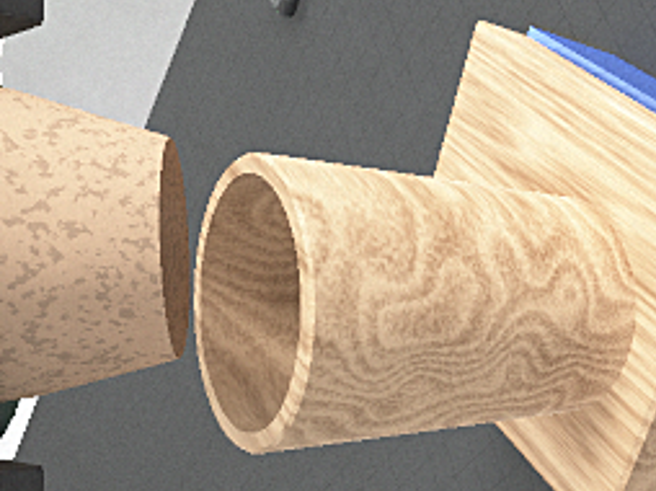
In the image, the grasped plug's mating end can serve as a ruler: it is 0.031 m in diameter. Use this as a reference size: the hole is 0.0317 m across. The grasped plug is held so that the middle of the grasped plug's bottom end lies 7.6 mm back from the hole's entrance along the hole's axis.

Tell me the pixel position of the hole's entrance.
(245,303)
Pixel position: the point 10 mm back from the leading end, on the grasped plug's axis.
(48,246)
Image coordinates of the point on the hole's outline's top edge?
(245,173)
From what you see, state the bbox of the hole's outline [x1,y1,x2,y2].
[199, 172, 300, 433]
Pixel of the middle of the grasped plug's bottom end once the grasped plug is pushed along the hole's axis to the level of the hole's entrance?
(257,253)
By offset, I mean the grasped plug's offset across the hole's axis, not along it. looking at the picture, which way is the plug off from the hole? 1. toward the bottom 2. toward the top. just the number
2
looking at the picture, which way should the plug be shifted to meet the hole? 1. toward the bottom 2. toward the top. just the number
1
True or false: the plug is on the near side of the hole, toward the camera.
True
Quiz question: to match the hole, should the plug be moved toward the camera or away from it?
Away from it
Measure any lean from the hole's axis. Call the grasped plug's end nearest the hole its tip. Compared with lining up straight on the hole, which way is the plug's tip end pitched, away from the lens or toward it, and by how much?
Toward the lens, 20°
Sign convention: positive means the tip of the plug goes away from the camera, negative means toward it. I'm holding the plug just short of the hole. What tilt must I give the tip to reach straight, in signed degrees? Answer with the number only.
20
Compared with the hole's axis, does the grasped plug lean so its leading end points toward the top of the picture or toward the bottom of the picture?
Up
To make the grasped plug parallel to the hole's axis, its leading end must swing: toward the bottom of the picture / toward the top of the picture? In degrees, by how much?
Down, 2°
